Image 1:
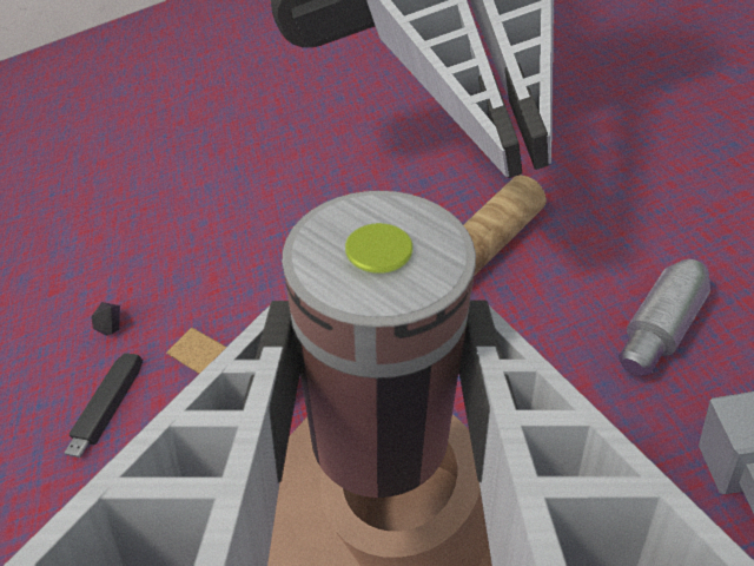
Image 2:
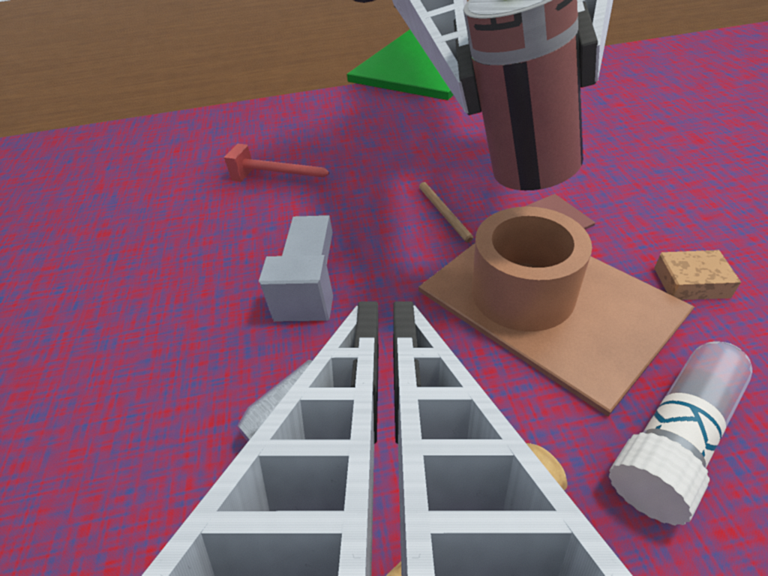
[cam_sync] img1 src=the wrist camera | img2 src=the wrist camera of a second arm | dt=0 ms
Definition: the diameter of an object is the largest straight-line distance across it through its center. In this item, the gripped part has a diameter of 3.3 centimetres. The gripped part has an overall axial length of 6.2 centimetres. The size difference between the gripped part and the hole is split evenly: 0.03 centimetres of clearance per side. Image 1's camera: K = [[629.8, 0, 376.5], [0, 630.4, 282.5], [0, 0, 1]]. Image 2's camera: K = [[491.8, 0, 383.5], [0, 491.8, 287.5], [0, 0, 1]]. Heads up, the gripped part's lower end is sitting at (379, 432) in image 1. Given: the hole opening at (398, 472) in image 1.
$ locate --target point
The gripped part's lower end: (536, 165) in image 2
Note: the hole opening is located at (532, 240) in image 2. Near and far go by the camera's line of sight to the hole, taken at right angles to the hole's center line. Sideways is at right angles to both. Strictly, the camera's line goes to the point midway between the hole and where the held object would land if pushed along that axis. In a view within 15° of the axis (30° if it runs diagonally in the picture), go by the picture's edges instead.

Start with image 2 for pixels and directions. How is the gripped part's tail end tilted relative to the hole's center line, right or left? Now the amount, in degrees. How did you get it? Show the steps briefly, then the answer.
Tip at (536, 165)
50 mm back along its center line: (521, 30)
If it were straight, that would be at (560, 23)
The difference has a component of 37.7 px left
At about 3.31 px/mm, that's 37.7 / 3.31 = 11.4 mm
Its tail end leans asin(11.4 / 50) = 13° that way, so its tip points right
Answer: 13° left

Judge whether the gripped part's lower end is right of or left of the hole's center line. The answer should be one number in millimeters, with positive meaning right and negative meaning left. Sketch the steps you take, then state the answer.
Tip at (536, 165), hole at (532, 240)
Gap along the axis ≈ 32.6 mm
Pushed straight in, it lands at (525, 231)
Its miss has a component of 8.2 px left
Scale that way ≈ 2.44 px/mm
Offset = 8.2 / 2.44 = 3.4 mm
Answer: -3.4

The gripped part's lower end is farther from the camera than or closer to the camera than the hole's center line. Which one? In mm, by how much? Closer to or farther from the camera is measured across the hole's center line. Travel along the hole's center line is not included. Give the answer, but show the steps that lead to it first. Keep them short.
Image 2: tip at (536, 165), hole at (532, 240)
Image 1: tip at (379, 432), hole at (398, 472)
Let g be the gap along the axis, d the offset away from image 2's camera, and s the offset to the right in image 2
s ≈ -3.4 mm
In image 2 it looks 28.5 mm out along the axis: 0.77 g + 0.64 d + 0.01 s = 28.5
In image 1 it looks 10.2 mm out along the axis: 0.48 g - 0.73 d + 0.49 s = 10.2
Solving: g = 32.7 mm, d = 5.2 mm
Answer: 5.2 mm farther

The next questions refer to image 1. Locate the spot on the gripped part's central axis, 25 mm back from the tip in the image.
(379, 372)

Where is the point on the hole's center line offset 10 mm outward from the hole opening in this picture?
(391, 455)

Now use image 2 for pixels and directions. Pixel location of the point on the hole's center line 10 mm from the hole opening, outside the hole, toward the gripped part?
(535, 221)

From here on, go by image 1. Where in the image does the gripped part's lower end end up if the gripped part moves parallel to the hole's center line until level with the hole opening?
(406, 491)

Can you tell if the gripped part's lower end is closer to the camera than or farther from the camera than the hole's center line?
Closer

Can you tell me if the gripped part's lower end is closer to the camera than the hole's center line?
Yes

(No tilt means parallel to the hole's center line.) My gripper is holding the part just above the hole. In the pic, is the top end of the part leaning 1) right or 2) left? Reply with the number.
1

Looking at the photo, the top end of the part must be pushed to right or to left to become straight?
left
